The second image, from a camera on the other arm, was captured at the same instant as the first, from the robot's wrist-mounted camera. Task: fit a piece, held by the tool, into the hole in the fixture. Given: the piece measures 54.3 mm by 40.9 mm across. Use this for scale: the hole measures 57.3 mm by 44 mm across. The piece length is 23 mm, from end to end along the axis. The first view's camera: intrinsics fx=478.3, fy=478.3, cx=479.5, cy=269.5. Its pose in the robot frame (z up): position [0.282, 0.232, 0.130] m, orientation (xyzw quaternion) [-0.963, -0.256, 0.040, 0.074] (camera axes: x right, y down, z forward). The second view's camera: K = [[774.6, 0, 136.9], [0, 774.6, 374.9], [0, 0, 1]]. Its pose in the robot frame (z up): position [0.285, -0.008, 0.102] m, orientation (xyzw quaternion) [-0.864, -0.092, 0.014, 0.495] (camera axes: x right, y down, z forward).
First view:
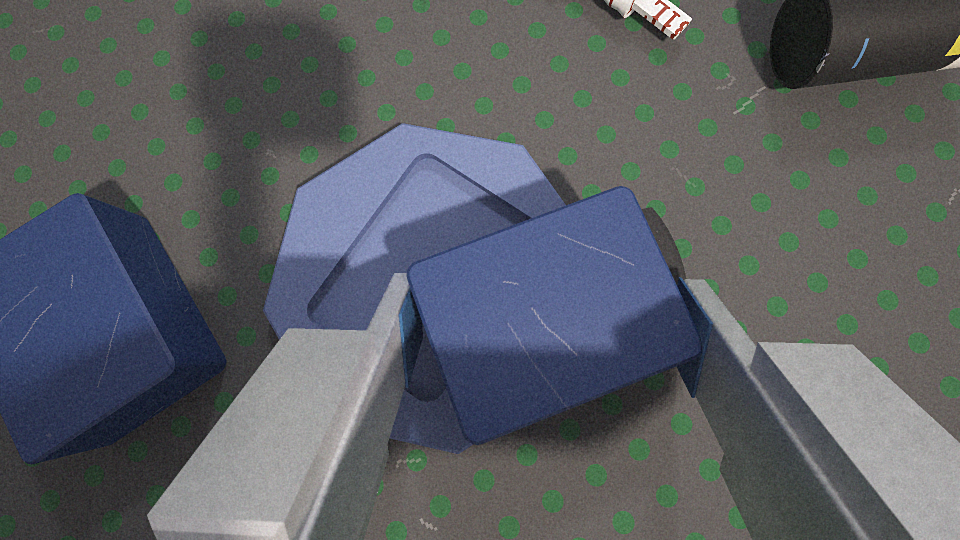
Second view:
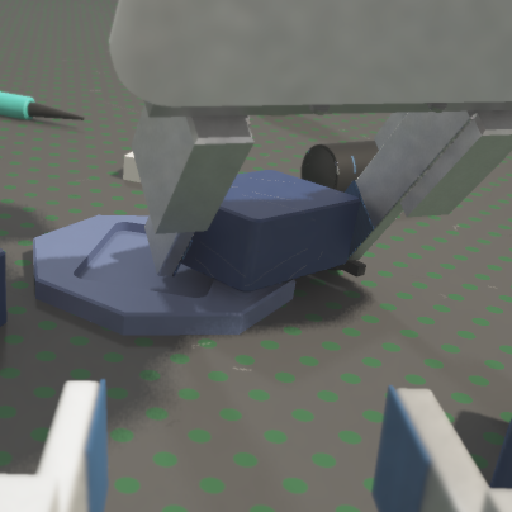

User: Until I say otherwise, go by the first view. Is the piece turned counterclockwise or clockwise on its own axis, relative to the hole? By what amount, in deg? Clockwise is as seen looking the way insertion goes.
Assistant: 35° clockwise
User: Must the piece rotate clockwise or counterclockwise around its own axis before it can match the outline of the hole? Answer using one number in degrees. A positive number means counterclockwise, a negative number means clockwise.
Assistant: 35
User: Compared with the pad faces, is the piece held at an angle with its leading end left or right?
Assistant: Left
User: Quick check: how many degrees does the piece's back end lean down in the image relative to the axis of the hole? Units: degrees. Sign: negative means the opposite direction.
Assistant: -1
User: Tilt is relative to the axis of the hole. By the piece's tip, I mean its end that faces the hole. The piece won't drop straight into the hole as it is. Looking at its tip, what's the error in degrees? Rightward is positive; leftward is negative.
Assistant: -2°
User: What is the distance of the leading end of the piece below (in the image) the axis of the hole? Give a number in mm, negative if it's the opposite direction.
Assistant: 13
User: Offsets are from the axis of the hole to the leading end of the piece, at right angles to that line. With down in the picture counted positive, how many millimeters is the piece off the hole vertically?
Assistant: 13 mm
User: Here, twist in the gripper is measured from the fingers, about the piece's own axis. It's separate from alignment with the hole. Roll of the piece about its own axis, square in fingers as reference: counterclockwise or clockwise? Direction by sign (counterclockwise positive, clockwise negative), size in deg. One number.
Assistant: 23
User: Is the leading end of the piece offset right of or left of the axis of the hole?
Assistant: Right
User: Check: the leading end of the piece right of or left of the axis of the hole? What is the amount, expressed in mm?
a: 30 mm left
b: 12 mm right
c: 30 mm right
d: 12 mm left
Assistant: c
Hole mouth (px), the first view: (426, 272)
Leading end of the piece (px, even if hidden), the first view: (540, 318)
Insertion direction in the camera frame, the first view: [0.04, 0.16, 0.99]
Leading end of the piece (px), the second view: (253, 258)
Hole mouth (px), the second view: (157, 255)
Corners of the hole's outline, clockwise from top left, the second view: (118, 220), (232, 238), (205, 299), (69, 276)
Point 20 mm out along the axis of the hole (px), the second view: (161, 199)
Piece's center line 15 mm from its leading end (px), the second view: (260, 215)
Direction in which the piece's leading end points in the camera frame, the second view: [-0.09, 0.87, 0.48]
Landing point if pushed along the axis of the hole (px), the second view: (252, 263)
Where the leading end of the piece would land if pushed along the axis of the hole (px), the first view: (539, 318)
